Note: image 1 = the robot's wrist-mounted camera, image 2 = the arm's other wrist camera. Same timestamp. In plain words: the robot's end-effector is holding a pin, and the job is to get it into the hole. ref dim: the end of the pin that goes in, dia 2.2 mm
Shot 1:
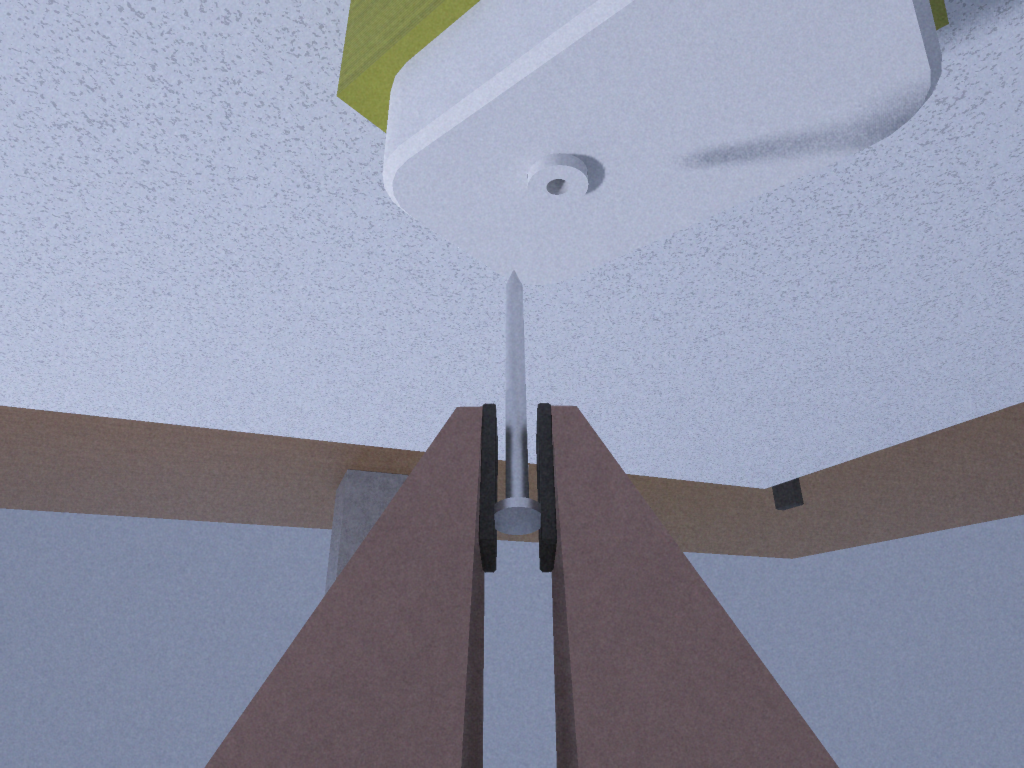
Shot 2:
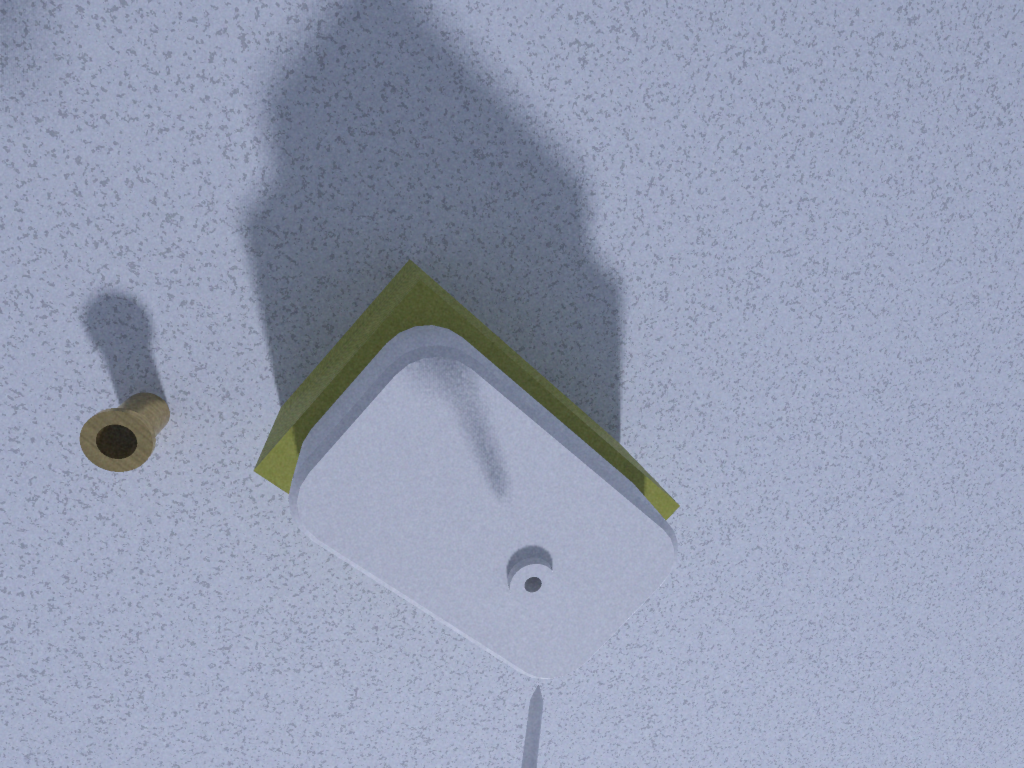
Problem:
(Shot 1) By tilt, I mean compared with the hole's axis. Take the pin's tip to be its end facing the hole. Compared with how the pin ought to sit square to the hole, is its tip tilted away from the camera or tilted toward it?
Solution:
Away from the camera
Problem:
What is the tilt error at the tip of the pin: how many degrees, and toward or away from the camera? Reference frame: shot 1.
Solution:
19° away from the camera
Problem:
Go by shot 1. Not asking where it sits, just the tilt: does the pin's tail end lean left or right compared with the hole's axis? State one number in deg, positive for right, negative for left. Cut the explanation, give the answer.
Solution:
1
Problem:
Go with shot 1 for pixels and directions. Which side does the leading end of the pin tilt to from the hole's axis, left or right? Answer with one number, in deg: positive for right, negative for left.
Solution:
-1
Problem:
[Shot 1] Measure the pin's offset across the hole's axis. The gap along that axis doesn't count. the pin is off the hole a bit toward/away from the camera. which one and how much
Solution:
toward, 4.5 mm
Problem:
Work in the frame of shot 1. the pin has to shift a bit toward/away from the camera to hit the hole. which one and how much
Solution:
away, 4.5 mm
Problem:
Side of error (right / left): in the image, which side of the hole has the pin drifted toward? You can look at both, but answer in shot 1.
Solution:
Left
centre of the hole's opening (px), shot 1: (557, 187)
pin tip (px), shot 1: (513, 271)
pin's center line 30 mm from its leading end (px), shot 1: (516, 454)
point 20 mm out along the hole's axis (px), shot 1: (562, 302)
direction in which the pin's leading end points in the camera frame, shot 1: [-0.01, -0.73, 0.69]
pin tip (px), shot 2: (538, 685)
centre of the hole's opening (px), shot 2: (533, 584)
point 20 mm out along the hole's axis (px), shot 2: (562, 657)
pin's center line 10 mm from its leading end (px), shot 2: (532, 736)
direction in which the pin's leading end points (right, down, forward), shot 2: [0.13, -0.33, 0.94]
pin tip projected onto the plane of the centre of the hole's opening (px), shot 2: (516, 618)
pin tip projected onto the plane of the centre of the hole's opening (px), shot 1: (513, 167)
